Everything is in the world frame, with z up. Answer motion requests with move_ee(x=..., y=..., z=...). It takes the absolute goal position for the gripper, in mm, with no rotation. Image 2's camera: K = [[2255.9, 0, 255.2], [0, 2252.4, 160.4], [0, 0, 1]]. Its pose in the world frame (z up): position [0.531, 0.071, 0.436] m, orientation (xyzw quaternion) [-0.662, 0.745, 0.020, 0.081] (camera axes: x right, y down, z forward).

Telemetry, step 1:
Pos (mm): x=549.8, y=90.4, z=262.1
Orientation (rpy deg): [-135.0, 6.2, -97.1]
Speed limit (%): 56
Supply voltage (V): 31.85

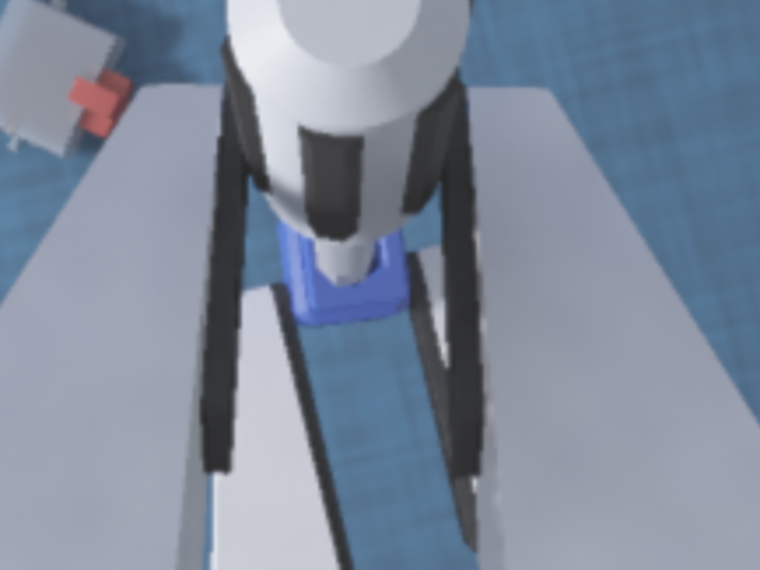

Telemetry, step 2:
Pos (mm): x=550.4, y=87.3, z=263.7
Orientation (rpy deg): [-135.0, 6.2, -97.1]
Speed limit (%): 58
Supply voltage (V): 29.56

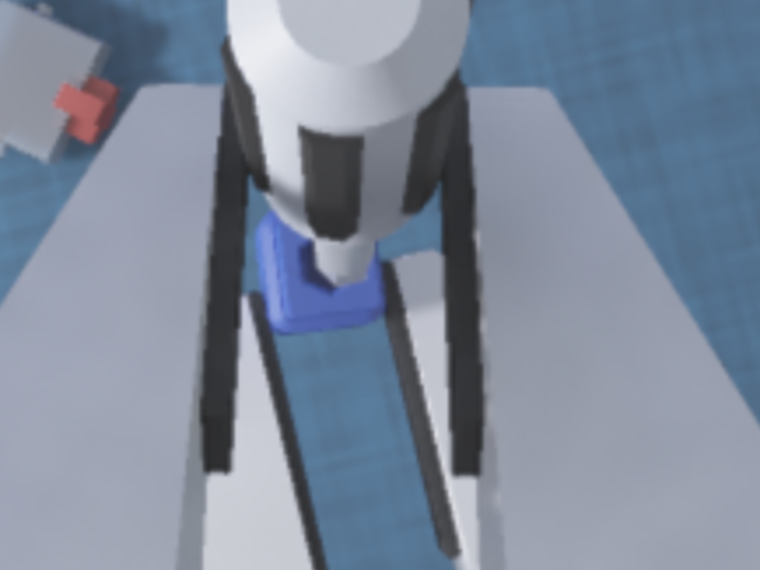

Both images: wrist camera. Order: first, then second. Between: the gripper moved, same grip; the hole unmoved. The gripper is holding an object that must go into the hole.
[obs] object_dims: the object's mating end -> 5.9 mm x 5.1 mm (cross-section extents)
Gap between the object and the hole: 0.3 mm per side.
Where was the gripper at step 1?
x=549.8, y=90.4, z=262.1
